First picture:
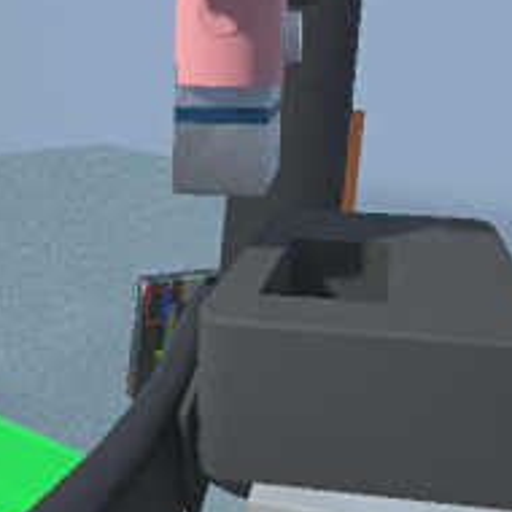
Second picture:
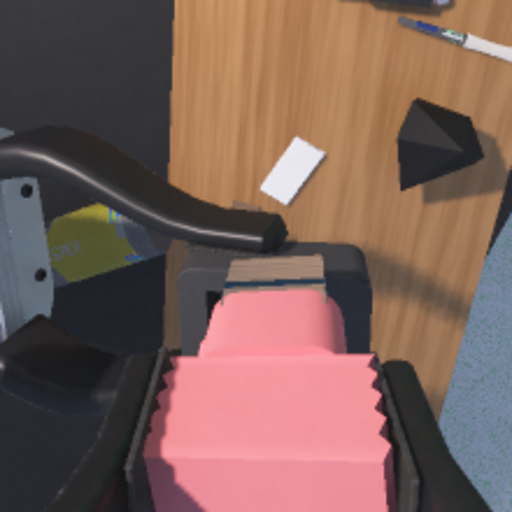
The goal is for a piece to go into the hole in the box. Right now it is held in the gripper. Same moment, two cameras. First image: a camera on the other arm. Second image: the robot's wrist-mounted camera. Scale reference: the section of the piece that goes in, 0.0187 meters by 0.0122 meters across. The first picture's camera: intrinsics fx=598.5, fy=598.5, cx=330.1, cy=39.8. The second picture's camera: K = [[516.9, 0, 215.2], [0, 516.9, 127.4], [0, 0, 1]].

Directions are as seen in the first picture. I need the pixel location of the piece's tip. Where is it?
[231, 180]

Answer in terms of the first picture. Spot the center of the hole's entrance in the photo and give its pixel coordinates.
[332, 265]

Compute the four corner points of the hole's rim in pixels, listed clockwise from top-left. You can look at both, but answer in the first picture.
[291, 237], [390, 243], [387, 303], [258, 294]

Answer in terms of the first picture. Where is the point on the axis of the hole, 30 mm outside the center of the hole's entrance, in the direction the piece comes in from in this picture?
[338, 34]

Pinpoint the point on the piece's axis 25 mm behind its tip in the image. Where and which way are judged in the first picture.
[236, 8]

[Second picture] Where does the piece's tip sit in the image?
[280, 282]

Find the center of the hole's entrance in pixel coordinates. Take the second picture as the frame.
[250, 320]

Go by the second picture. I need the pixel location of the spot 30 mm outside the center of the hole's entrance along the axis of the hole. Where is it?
[234, 421]

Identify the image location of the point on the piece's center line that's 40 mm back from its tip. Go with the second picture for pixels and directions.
[267, 439]

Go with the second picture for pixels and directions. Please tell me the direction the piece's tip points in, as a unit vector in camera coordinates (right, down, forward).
[0.16, -0.25, 0.95]

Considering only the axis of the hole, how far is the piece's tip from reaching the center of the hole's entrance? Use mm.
9 mm

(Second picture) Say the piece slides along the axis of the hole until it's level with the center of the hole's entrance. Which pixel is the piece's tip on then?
[281, 261]

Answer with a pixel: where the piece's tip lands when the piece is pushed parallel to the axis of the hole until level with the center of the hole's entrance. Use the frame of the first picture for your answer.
[229, 240]

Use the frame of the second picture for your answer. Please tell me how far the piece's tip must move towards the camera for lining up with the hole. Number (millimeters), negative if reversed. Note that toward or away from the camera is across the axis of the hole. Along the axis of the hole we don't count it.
-17

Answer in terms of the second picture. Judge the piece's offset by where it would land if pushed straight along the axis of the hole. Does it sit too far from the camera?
No.

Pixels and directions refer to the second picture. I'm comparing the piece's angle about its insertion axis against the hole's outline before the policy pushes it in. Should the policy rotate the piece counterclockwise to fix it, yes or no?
No.

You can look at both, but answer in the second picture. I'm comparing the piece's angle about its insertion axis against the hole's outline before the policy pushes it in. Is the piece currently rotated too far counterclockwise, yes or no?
Yes.

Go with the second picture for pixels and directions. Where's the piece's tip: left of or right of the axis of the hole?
Right

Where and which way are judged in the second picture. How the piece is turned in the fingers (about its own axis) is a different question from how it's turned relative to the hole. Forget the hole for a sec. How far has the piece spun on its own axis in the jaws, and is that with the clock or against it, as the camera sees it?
6 degrees against the clock

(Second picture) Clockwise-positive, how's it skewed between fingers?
-6°

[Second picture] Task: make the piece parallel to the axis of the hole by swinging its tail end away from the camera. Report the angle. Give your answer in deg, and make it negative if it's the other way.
0

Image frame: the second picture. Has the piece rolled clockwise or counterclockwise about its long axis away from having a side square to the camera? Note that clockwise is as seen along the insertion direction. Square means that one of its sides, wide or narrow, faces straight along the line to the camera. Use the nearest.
Counterclockwise
